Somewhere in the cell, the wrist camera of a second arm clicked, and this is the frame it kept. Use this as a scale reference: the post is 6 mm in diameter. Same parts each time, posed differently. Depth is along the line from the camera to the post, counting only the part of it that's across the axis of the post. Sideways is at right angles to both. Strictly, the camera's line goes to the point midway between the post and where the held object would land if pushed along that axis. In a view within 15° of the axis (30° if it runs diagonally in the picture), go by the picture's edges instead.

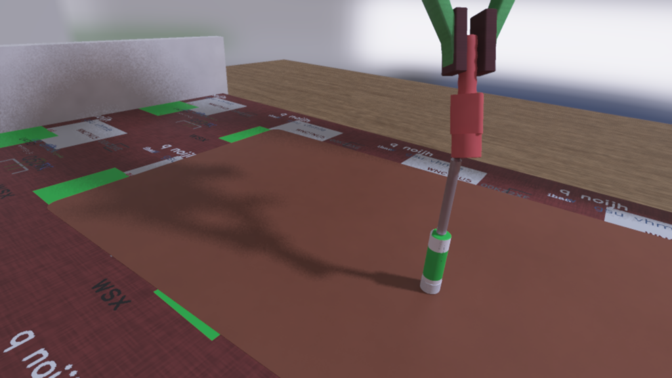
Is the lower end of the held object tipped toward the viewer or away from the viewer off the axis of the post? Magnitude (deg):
17° toward

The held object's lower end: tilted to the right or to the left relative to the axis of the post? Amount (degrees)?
11° right
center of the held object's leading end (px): (466, 157)
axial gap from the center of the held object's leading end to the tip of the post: 2.7 mm

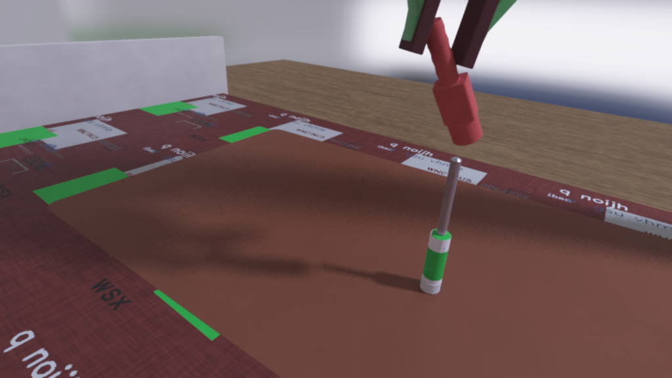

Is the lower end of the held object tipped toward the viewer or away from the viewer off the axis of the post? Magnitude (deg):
18° away

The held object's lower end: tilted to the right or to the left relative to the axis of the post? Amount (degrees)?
24° right
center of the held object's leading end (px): (467, 137)
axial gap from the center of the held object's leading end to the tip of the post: 14.2 mm

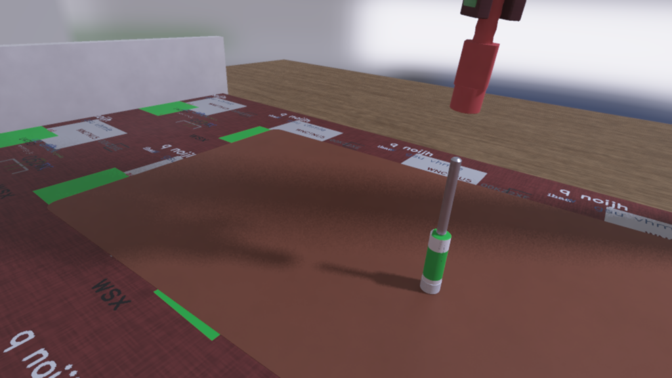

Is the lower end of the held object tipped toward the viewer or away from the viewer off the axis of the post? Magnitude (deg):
3° away

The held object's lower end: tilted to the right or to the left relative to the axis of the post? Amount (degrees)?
3° left
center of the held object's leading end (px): (464, 109)
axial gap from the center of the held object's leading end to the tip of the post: 27.7 mm

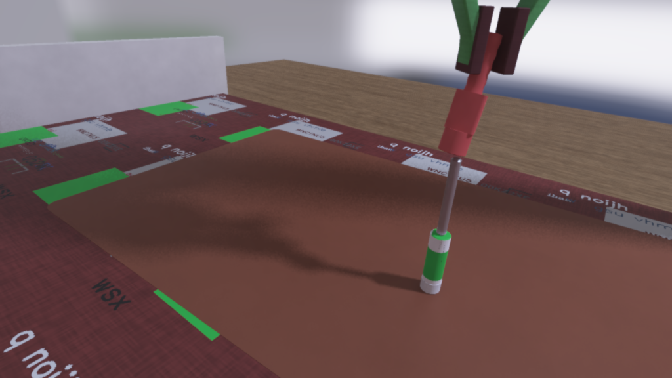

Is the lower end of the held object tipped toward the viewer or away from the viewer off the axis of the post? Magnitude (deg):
12° toward

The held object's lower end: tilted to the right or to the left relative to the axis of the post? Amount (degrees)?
8° left
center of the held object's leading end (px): (451, 152)
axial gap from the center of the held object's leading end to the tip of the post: 3.1 mm

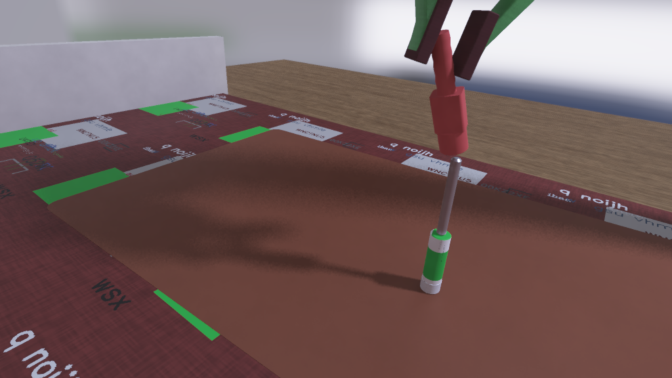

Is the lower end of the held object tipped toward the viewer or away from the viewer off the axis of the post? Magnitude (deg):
11° away

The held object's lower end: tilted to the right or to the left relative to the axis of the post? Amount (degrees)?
15° right
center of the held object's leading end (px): (453, 148)
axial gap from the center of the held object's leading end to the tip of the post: 4.9 mm

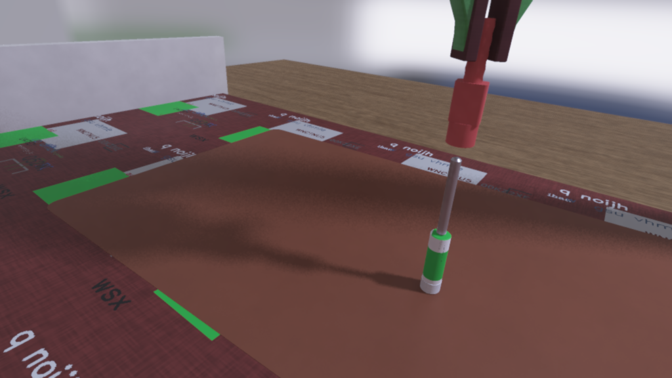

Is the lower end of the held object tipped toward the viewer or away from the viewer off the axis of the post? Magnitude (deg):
0°

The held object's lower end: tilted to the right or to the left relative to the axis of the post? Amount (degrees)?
0°
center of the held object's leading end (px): (459, 143)
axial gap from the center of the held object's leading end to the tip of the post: 8.7 mm

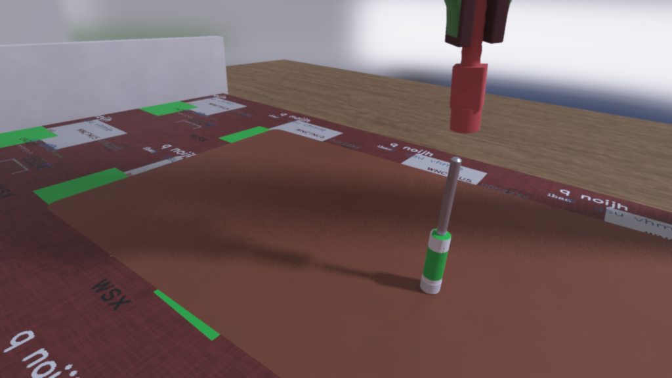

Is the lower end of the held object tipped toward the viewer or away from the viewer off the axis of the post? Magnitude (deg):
3° away

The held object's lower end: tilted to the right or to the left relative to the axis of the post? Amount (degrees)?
6° right
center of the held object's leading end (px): (464, 128)
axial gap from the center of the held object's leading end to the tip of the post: 16.7 mm

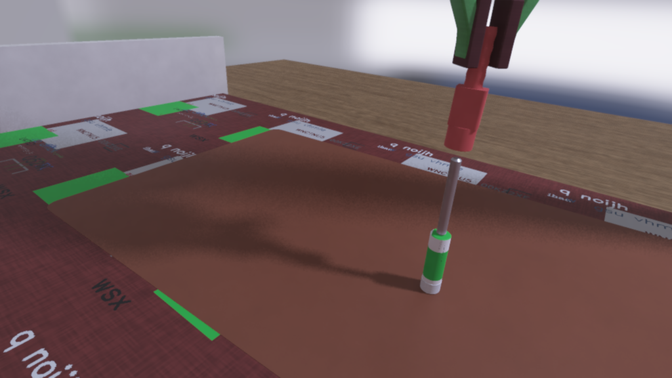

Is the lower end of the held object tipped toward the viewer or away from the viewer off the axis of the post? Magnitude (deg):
2° toward

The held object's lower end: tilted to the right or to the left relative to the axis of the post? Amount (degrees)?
2° left
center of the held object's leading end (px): (457, 147)
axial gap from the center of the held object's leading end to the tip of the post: 5.0 mm
